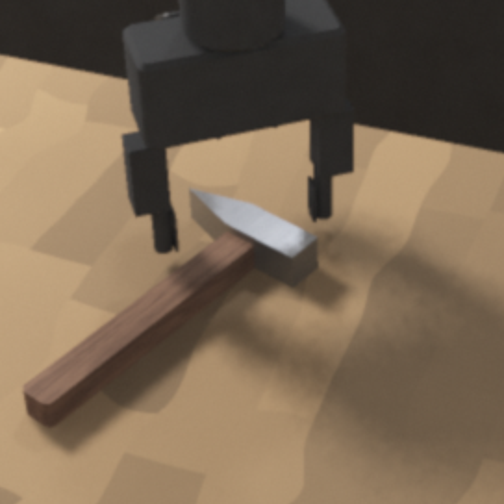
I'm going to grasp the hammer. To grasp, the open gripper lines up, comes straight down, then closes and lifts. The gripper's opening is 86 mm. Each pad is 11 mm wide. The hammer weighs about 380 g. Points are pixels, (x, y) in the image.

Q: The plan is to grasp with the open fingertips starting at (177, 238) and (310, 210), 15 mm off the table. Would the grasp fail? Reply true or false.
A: false
